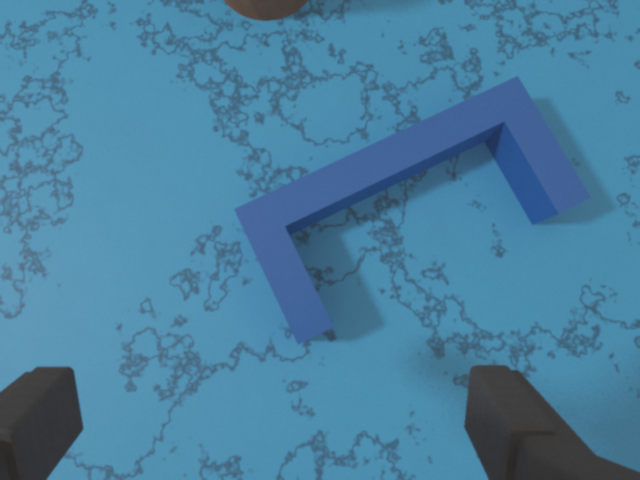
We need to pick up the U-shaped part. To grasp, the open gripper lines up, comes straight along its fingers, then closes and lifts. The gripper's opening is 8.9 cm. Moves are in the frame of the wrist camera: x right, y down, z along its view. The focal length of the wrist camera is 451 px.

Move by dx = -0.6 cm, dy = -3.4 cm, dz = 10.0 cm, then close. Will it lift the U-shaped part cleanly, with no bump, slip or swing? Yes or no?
Yes

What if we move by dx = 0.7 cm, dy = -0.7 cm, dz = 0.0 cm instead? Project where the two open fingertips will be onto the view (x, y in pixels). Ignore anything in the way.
[111, 366] and [497, 365]

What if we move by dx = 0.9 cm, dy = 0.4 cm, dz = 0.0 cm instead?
[119, 417] and [505, 416]

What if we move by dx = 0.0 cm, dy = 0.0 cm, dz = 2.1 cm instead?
[119, 372] and [442, 371]

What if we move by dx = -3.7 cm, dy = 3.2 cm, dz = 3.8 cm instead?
[25, 457] and [308, 455]

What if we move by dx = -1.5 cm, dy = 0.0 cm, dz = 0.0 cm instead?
[12, 398] and [399, 397]

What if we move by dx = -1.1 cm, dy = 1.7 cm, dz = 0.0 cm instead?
[32, 473] and [419, 471]
